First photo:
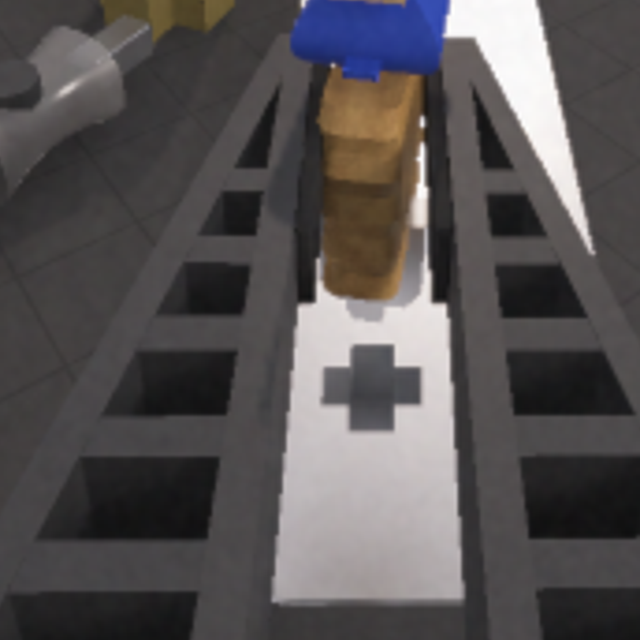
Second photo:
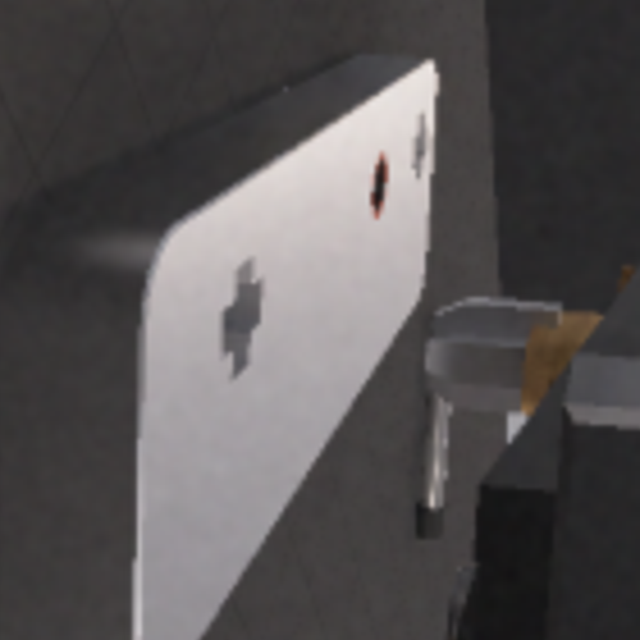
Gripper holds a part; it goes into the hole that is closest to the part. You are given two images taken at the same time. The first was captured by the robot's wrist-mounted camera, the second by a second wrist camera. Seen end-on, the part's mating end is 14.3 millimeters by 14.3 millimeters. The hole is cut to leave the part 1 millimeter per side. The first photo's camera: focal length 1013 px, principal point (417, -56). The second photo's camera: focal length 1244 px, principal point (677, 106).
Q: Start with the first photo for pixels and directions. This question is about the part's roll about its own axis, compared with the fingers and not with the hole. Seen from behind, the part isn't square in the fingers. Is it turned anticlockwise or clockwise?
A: clockwise

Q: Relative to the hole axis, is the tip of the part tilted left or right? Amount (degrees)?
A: 0.0°

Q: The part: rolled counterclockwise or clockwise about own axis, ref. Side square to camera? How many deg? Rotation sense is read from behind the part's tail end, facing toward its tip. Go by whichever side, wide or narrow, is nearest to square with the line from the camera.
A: 9.2° clockwise

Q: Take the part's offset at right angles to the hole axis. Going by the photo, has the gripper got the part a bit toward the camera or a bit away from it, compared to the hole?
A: A bit toward the camera, 5.8 mm.

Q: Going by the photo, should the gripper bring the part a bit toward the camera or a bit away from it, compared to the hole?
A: A bit away from the camera, 5.8 mm.

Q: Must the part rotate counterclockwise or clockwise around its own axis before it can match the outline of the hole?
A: Counterclockwise

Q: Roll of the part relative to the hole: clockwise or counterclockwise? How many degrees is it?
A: 9.2° clockwise

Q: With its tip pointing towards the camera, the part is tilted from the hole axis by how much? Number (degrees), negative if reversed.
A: 0.0
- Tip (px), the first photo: (373, 293)
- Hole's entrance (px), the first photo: (372, 385)
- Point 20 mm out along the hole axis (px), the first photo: (373, 299)
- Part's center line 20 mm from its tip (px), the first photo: (375, 188)
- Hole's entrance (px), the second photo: (242, 317)
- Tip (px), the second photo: (432, 349)
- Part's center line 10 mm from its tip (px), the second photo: (506, 355)
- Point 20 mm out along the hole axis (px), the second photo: (385, 329)
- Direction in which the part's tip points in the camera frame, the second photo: [-1.00, -0.09, -0.01]
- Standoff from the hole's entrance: 2.78 cm
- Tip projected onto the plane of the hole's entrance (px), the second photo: (228, 331)
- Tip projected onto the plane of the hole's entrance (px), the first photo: (371, 418)
